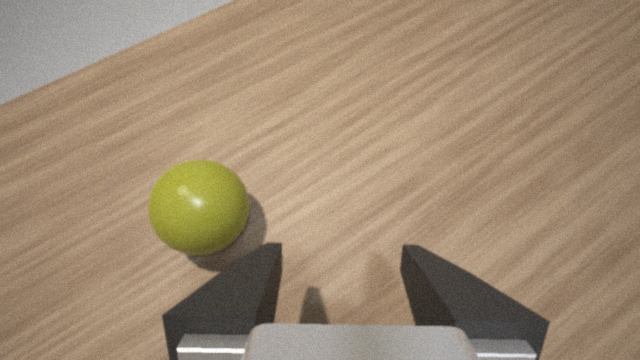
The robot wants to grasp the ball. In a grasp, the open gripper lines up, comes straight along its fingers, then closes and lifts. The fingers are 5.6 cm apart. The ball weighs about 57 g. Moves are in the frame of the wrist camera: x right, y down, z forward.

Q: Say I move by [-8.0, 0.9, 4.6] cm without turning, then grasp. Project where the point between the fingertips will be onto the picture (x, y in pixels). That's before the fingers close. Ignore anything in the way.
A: [207, 253]

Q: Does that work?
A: No

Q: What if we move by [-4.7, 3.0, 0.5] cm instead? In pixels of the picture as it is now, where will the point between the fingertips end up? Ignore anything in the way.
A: [244, 315]

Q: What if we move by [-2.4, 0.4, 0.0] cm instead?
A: [290, 265]

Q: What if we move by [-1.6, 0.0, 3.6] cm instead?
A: [309, 241]

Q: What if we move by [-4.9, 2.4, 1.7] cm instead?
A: [245, 295]

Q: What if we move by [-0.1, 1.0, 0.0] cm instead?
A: [339, 278]

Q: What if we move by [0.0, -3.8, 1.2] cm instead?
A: [340, 175]
